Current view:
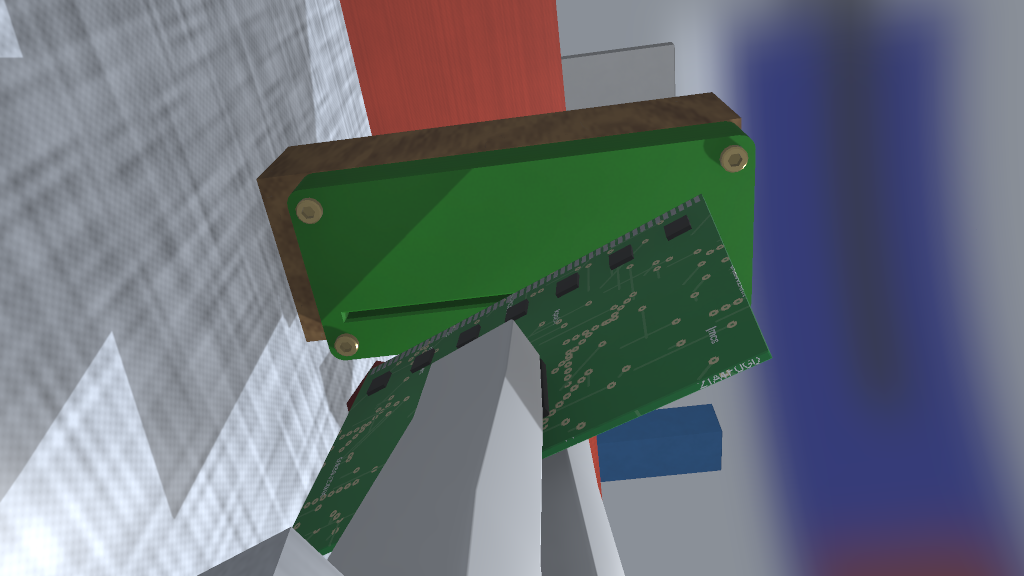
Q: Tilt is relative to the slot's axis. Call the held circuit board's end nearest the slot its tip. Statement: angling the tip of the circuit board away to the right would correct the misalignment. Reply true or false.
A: false
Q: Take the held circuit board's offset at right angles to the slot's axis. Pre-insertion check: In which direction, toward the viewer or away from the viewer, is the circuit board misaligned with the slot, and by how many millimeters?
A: Toward the viewer, 6.7 mm
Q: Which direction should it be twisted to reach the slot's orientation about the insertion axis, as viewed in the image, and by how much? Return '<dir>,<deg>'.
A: clockwise,25
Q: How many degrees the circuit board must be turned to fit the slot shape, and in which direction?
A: 25° clockwise
